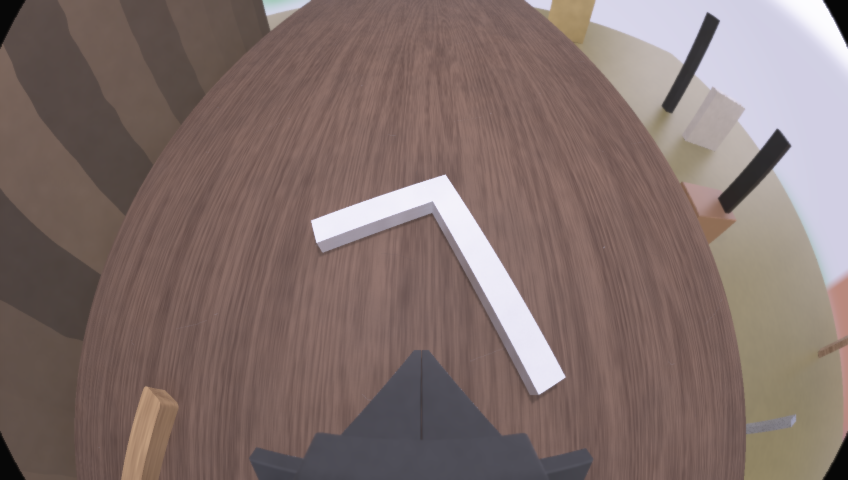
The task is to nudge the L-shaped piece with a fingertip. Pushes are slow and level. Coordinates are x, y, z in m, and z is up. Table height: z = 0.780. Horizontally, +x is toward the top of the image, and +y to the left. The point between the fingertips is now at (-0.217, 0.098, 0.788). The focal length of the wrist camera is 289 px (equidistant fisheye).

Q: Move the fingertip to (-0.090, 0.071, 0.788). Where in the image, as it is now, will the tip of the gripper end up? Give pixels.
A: (459, 173)

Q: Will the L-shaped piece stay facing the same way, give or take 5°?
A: No
